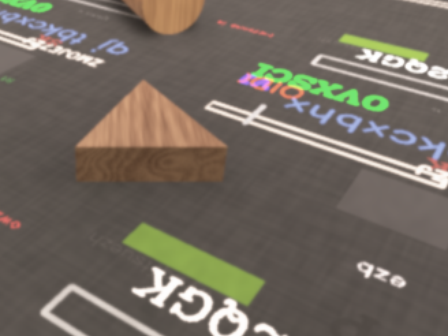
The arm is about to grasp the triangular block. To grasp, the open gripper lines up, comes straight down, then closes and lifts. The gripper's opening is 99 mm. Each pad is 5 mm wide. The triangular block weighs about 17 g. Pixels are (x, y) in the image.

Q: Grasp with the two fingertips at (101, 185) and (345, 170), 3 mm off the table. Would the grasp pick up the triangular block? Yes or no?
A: No
